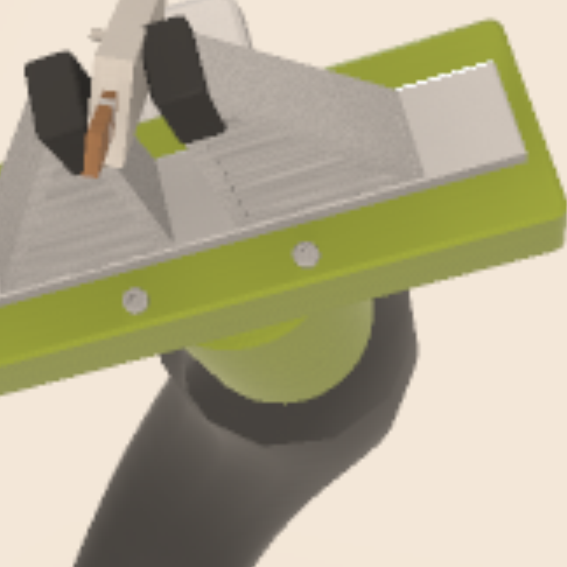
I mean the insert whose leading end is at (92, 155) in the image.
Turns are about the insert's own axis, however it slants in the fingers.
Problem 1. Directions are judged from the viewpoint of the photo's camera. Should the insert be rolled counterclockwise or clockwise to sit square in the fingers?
counterclockwise

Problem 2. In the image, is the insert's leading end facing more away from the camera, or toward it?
toward
